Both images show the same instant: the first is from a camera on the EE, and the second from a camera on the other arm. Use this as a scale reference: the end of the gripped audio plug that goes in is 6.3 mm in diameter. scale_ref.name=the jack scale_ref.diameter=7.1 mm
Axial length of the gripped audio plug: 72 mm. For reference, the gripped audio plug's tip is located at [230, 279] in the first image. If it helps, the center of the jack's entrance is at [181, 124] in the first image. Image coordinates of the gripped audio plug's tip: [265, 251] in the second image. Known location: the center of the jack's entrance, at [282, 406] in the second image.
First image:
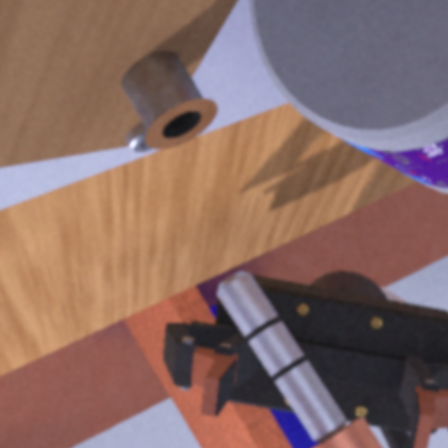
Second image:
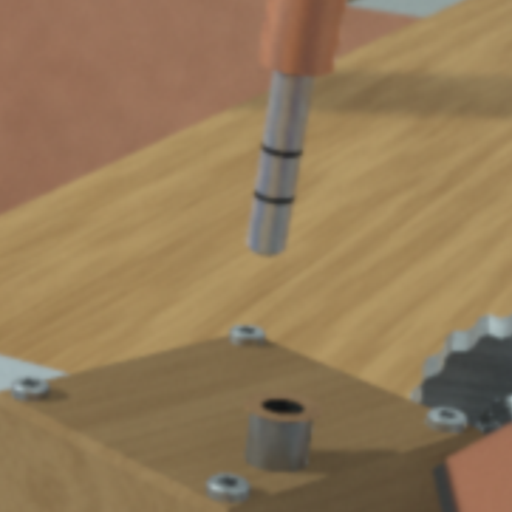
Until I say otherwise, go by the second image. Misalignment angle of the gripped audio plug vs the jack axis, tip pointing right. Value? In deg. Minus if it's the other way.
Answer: -2
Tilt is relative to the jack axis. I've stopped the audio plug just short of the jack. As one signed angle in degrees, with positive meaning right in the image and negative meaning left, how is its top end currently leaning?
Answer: 2°
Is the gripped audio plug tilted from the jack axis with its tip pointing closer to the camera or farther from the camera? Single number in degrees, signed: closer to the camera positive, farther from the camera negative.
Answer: -5
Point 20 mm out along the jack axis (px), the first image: [246, 232]
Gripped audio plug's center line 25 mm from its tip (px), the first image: [316, 409]
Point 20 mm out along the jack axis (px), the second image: [298, 289]
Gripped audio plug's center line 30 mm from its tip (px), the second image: [296, 63]
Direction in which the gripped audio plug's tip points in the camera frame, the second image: [-0.10, 0.84, 0.53]
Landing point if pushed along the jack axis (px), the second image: [247, 401]
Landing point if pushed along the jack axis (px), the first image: [148, 141]
